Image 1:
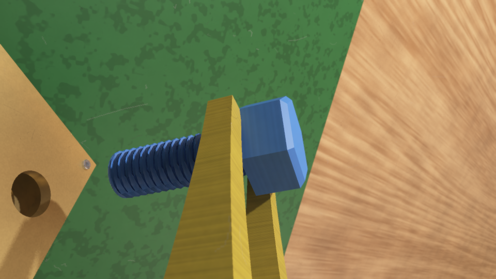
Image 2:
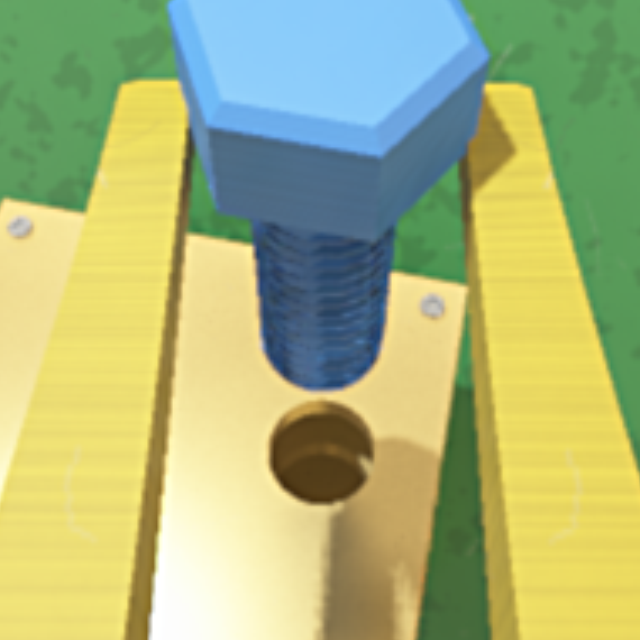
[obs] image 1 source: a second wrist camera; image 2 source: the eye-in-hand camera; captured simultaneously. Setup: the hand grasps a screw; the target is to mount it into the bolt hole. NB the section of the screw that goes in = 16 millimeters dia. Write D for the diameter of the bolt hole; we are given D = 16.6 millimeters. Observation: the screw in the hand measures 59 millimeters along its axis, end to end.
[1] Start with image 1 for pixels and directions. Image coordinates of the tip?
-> (122,175)
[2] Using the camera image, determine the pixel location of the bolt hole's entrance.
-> (32,193)
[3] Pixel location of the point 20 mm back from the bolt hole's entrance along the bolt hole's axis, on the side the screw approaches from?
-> (79,183)
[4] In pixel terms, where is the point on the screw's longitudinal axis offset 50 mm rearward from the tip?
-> (268,144)
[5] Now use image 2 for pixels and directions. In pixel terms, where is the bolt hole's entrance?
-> (321,451)
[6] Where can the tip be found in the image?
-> (322,337)
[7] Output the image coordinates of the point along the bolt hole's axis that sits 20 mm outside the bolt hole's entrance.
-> (321,394)
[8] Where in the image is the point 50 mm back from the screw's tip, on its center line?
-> (325,83)
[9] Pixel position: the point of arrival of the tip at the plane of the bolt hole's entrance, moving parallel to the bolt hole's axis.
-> (321,451)
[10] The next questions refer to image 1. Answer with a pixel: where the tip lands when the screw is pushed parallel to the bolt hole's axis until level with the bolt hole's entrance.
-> (32,193)
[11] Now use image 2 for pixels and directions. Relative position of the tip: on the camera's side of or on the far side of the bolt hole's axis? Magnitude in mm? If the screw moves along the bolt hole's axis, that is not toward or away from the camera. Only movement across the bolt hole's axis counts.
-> 0.0 mm
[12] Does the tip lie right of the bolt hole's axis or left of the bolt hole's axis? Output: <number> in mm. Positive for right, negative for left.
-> 0.0
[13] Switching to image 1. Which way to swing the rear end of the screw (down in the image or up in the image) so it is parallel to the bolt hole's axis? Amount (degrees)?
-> 0.0°
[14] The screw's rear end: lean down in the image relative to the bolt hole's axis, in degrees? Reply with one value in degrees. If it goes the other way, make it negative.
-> 0.0
